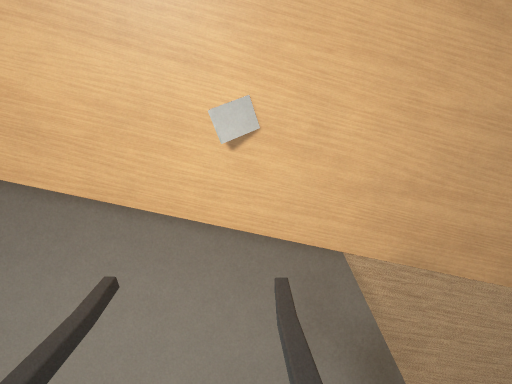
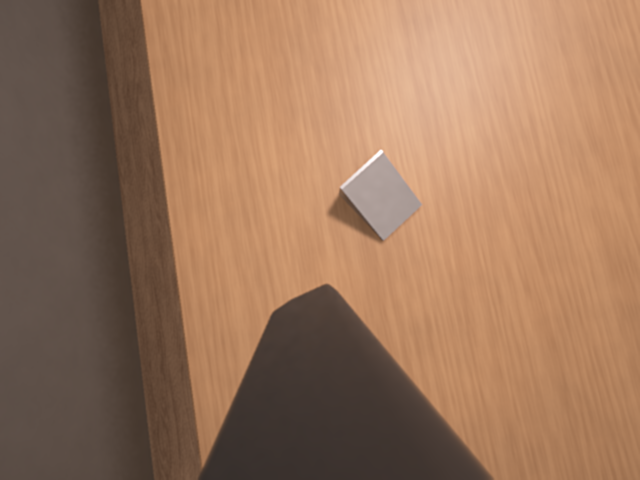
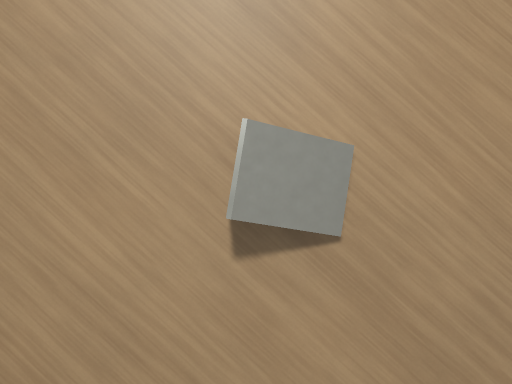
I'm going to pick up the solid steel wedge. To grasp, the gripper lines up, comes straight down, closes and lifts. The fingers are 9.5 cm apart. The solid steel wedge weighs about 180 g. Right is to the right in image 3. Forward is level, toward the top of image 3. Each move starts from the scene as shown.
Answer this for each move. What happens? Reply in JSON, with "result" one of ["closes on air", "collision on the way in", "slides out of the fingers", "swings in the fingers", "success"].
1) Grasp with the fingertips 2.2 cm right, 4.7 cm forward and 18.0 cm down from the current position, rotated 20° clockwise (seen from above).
{"result": "slides out of the fingers"}
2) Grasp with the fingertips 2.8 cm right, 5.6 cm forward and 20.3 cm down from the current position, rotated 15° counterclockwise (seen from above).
{"result": "collision on the way in"}
